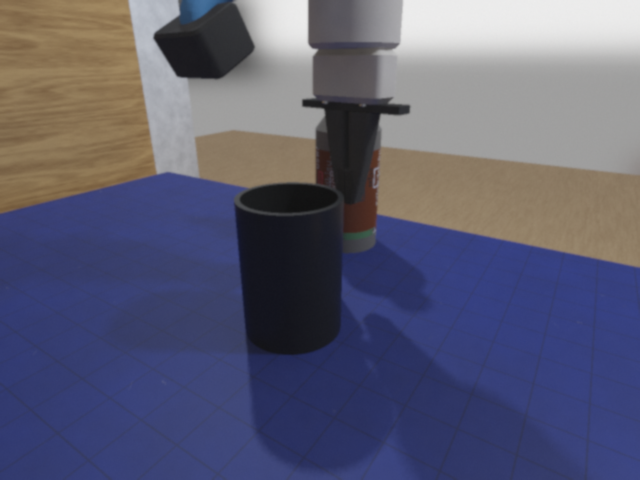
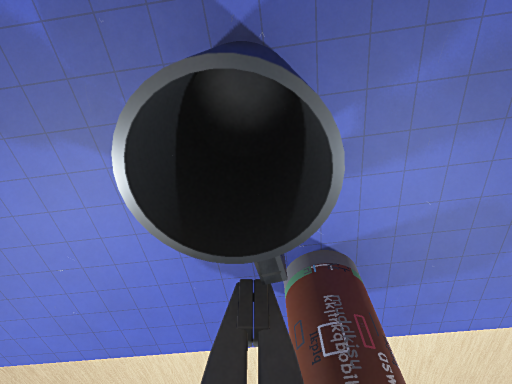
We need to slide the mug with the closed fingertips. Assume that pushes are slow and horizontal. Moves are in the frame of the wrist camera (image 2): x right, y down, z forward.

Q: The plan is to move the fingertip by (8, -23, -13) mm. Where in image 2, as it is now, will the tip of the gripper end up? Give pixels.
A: (270, 248)

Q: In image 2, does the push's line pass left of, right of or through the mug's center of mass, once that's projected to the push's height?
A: Right of it

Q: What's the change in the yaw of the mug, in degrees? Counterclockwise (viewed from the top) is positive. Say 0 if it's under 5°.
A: 11
